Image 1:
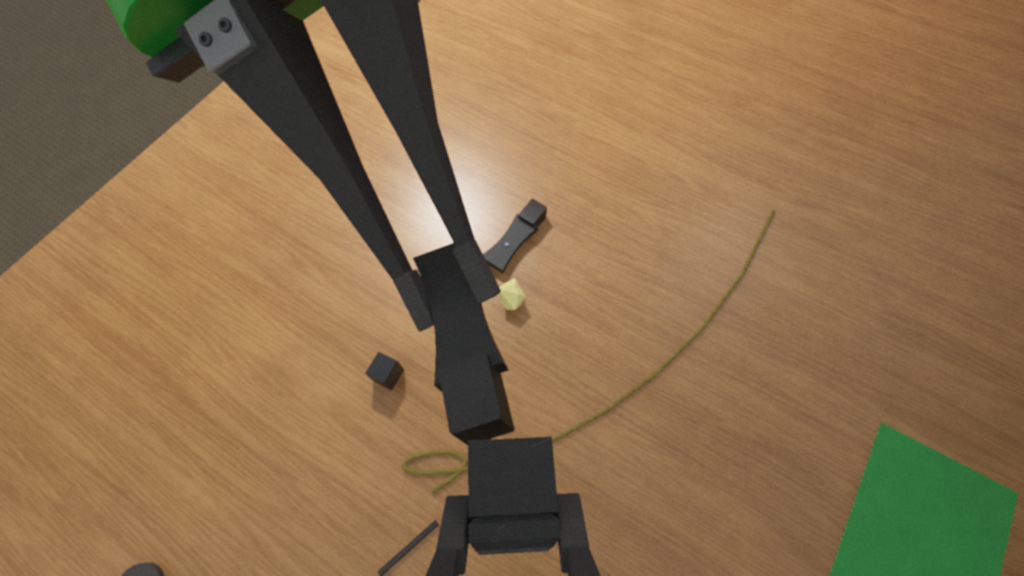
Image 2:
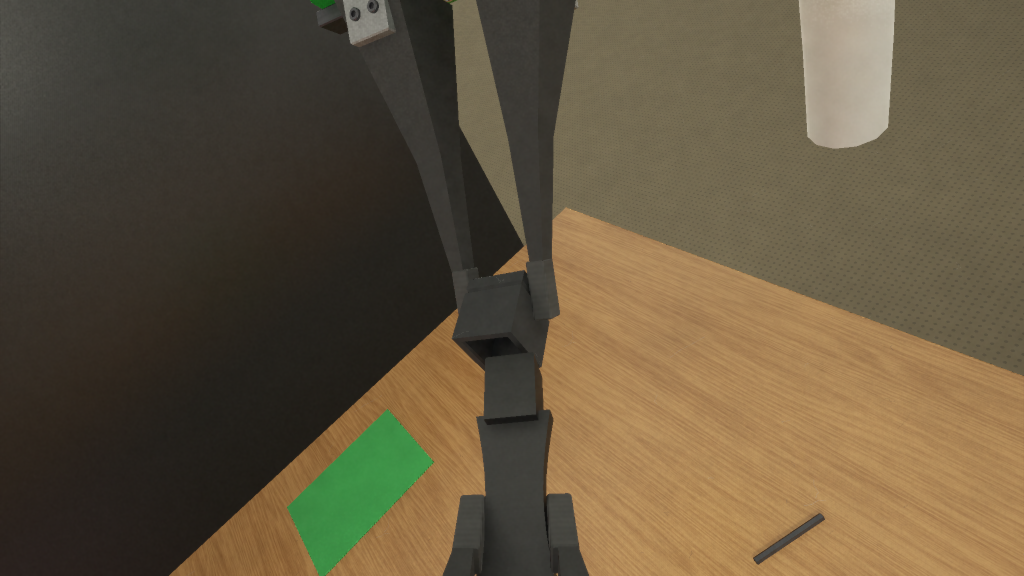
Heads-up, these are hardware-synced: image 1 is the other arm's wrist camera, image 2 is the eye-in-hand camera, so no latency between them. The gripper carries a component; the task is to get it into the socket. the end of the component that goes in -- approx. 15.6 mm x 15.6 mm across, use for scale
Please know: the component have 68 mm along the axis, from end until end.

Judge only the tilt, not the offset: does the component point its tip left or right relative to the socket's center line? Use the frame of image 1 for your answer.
Right
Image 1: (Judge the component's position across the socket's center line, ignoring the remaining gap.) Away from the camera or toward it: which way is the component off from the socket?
away
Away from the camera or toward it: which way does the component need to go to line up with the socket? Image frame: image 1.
toward
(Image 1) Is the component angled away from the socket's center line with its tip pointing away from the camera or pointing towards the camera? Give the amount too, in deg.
Towards, 4°
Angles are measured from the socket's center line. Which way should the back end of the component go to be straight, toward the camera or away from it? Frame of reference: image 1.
Toward the camera, by 4°.
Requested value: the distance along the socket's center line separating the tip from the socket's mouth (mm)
4.9 mm
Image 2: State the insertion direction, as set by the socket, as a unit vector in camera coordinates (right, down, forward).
[0.19, -0.79, 0.58]
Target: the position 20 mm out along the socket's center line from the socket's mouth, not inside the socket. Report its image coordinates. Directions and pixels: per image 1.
(506, 381)
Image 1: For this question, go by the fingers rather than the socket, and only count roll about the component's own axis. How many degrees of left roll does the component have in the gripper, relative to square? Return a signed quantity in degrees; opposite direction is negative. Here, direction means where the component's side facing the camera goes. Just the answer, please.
-11
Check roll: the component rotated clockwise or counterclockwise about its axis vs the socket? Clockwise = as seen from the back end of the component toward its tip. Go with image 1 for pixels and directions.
Clockwise
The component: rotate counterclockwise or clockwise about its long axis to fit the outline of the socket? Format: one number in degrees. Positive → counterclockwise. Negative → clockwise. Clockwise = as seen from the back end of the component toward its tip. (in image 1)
16
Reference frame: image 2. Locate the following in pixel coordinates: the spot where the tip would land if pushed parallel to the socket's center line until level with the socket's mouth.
(517, 352)
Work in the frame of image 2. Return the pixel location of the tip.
(514, 366)
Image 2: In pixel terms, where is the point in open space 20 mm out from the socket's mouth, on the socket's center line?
(484, 408)
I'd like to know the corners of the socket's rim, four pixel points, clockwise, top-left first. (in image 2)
(464, 342), (506, 338), (529, 363), (488, 367)
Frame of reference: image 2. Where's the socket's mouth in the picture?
(497, 353)
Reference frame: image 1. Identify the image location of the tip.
(483, 432)
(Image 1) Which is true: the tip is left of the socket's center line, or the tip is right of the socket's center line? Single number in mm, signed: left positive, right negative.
7.3
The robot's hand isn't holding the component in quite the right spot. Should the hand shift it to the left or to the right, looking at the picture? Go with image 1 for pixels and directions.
It should shift it to the right.
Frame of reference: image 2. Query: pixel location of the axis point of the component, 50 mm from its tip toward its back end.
(516, 530)
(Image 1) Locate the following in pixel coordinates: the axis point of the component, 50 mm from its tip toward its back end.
(454, 293)
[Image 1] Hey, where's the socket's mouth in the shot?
(509, 448)
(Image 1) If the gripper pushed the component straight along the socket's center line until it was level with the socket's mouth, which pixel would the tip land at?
(484, 450)
